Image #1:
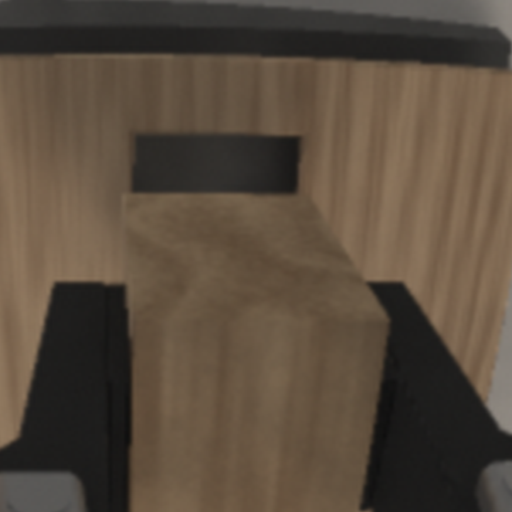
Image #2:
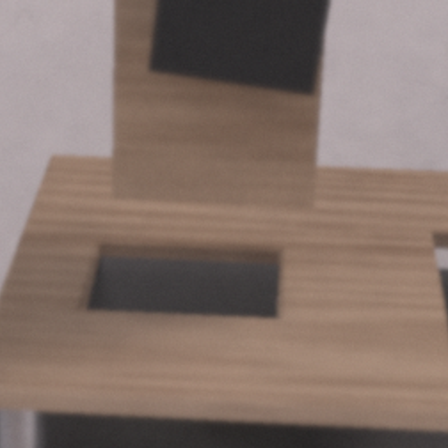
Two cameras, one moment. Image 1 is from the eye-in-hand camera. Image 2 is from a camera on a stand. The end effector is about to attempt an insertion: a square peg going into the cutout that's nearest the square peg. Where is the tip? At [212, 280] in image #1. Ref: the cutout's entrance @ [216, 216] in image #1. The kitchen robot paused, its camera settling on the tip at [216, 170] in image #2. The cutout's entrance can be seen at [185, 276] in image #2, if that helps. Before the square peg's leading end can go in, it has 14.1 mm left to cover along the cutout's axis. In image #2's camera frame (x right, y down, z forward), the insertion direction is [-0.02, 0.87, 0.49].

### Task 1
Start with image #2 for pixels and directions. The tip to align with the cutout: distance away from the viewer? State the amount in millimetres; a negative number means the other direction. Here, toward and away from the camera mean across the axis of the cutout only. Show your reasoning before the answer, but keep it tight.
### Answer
Image #2: tip at [216, 170], cutout at [185, 276]
Image #1: tip at [212, 280], cutout at [216, 216]
Let g be the gap along the axis, d the offset away from image #2's camera, and s the offset to the right in image #2
s ≈ 3.3 mm
In image #2 it looks 12.4 mm out along the axis: 0.93 g + 0.37 d = 12.4
In image #1 it looks -3.1 mm across the axis (right is positive): 0.95 d - 0.32 s = -3.1
Solving: g = 14.2 mm, d = -2.2 mm
So: 2.2
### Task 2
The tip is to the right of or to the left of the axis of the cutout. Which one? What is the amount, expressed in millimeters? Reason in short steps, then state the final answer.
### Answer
Tip at [216, 170], cutout at [185, 276]
Gap along the axis ≈ 14.1 mm
Pushed straight in, it lands at [212, 283]
Its miss has a component of 27.3 px to the right
Scale that way ≈ 8.26 px/mm
Offset = 27.3 / 8.26 = 3.3 mm
So: 3.3 mm right
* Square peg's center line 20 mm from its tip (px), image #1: [233, 355]
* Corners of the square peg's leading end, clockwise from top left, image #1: [122, 193], [309, 194], [293, 360], [120, 361]
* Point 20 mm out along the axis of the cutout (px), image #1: [236, 273]
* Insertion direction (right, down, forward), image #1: [-0.01, -0.43, 0.90]
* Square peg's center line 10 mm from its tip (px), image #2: [220, 86]
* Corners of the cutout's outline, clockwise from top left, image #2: [100, 239], [280, 247], [278, 317], [81, 308]
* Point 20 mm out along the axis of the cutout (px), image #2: [190, 115]
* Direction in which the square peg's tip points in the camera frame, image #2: [-0.02, 0.87, 0.49]
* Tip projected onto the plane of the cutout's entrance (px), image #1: [201, 239]
